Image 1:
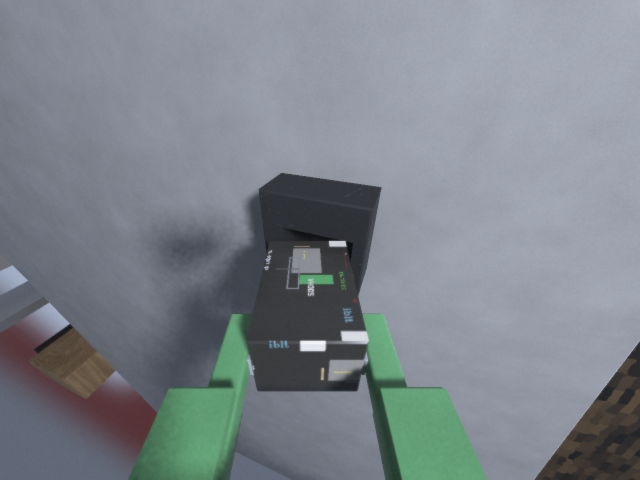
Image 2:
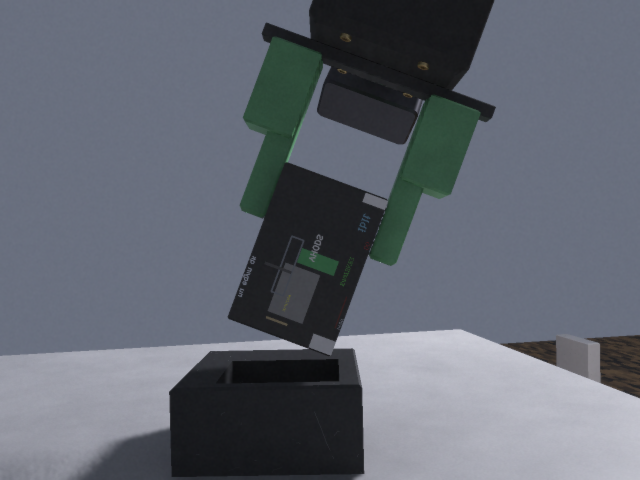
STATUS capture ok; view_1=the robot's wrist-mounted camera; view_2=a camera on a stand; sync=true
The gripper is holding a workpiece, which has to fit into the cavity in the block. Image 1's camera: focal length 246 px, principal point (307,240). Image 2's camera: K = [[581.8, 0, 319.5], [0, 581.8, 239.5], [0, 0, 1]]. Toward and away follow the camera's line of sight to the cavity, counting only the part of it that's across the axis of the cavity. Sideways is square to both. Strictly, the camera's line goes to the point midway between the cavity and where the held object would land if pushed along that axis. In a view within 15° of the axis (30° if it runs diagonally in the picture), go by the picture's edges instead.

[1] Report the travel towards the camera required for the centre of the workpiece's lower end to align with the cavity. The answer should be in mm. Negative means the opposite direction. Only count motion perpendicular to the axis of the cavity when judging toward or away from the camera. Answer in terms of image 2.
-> 7.1

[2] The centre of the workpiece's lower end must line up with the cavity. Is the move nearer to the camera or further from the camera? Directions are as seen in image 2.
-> nearer
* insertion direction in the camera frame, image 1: [0.37, -0.53, 0.76]
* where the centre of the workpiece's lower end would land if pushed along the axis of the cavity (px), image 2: (282,366)
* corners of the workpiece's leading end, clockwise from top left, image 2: (228,319), (240,310), (328,342), (328,356)
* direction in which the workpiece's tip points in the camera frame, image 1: [0.00, -0.54, 0.84]
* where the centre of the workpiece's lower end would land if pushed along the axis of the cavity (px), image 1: (315,250)
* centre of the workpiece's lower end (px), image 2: (281,331)
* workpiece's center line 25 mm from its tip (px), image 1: (307,291)
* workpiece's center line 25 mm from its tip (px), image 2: (301,279)
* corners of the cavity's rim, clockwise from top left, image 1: (282,227), (353,242), (347,288), (285,271)
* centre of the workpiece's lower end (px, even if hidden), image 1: (307,264)
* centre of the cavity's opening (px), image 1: (315,258)
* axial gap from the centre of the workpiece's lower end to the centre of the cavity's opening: 15.6 mm

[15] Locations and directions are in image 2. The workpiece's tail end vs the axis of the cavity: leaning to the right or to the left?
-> right

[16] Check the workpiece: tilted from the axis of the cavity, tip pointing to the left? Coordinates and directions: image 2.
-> yes
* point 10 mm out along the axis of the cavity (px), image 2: (281,347)
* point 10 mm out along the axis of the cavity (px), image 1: (310,267)
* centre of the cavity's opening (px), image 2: (281,370)

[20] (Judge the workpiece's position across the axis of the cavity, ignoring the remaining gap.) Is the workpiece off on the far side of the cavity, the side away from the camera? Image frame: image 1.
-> No

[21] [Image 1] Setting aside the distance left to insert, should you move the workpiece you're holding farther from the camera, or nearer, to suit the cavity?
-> Farther
